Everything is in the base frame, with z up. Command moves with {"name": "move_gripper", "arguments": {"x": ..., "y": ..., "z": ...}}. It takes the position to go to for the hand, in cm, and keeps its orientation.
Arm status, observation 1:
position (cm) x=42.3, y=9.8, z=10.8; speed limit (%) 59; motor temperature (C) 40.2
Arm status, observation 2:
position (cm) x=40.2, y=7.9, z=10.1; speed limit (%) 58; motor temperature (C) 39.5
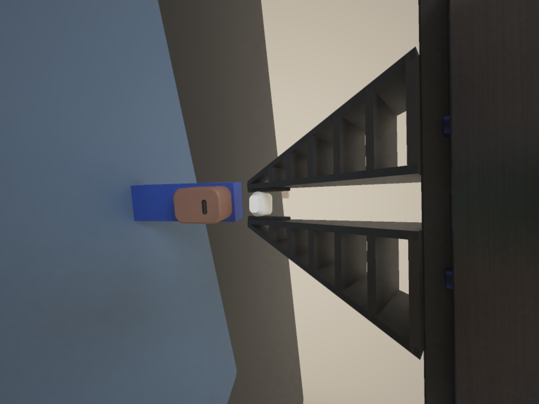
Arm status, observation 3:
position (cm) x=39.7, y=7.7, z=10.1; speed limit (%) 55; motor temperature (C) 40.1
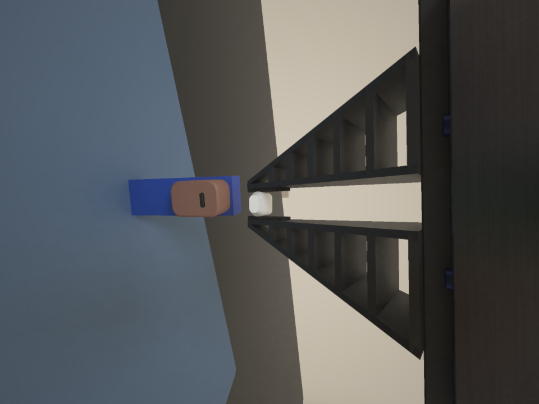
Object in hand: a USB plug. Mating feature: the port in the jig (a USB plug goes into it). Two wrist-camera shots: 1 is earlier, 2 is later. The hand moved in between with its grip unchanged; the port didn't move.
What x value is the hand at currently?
39.7 cm
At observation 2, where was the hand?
x=40.2, y=7.9, z=10.1
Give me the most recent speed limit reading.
55%
